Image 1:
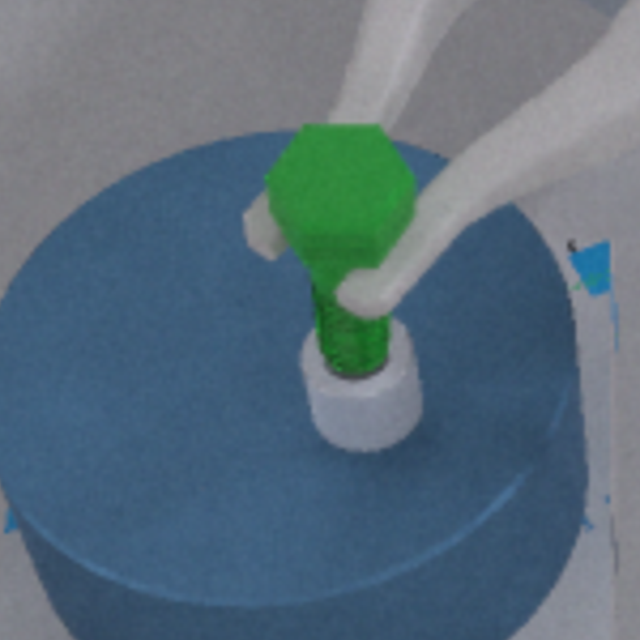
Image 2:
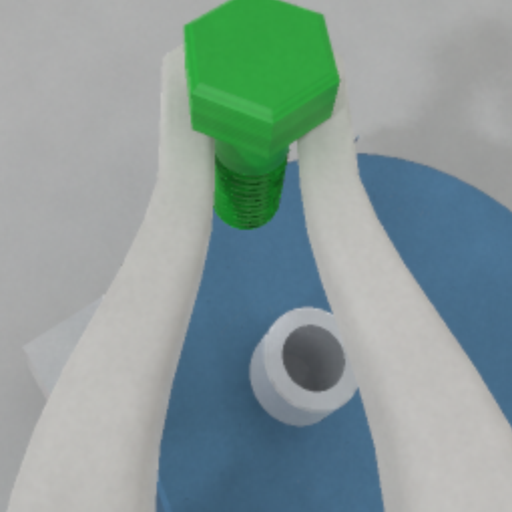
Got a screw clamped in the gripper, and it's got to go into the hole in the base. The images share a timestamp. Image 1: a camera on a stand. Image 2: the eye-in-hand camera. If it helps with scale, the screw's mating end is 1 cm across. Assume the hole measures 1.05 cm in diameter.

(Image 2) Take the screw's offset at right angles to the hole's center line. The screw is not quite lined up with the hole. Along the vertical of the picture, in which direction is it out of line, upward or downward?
Upward
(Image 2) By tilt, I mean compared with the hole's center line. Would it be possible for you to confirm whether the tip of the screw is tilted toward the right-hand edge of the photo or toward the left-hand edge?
It is tilted toward the right-hand edge.
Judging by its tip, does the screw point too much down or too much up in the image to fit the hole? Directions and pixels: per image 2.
down
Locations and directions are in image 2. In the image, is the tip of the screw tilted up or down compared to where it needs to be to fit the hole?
down
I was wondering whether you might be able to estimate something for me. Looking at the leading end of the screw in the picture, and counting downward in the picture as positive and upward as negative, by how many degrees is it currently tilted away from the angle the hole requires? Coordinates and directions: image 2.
+2.1°
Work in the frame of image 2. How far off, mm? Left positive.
15.8 mm
